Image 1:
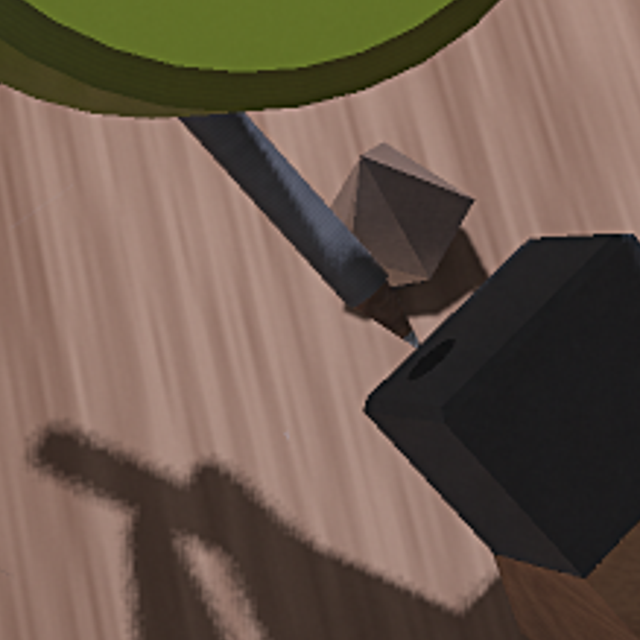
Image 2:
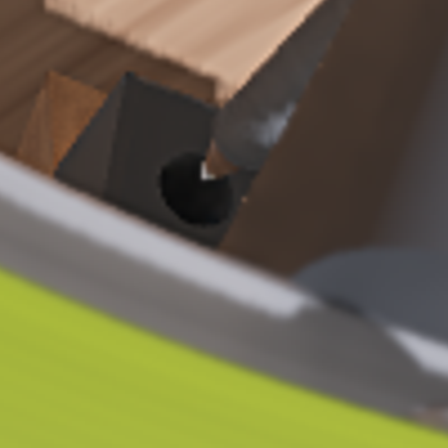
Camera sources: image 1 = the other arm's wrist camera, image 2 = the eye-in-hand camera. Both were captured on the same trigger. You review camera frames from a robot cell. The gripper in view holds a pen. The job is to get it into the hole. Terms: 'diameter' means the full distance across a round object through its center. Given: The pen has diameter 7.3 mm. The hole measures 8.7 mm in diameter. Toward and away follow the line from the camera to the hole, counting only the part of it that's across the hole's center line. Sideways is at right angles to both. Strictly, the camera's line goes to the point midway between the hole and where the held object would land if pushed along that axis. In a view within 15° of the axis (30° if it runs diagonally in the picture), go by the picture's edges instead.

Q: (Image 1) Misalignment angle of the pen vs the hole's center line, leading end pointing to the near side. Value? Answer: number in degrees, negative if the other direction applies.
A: 0
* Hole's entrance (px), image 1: (431, 359)
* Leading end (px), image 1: (419, 347)
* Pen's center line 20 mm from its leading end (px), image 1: (326, 243)
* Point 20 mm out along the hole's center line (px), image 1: (338, 255)
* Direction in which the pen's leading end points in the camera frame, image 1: [0.60, 0.74, 0.32]
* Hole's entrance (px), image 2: (196, 189)
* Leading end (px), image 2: (204, 177)
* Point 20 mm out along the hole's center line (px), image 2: (271, 114)
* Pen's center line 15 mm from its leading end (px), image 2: (260, 120)
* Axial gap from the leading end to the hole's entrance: 2 mm
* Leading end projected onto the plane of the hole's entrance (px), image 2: (197, 185)
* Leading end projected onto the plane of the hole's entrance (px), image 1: (430, 359)
